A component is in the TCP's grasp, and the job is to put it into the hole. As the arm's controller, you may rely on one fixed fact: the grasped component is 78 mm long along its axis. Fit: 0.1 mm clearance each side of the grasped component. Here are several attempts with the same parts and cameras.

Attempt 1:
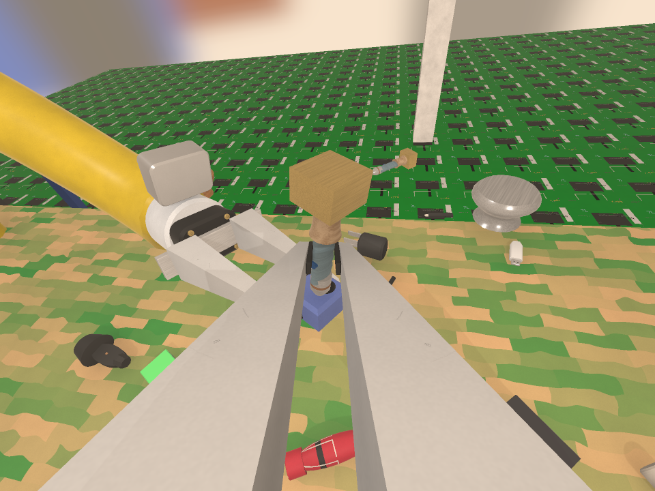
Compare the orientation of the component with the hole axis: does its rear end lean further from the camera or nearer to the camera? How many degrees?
6 deg nearer

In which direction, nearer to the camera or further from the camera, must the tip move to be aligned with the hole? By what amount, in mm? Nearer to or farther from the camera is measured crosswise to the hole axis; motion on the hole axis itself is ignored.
4.1 mm further
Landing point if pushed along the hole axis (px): (319, 291)

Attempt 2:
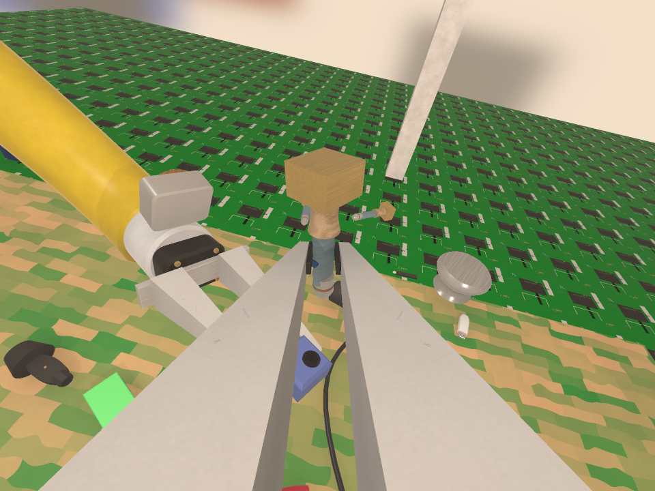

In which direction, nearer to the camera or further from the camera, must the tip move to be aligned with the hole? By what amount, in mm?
9.1 mm nearer
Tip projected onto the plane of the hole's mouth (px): (305, 343)
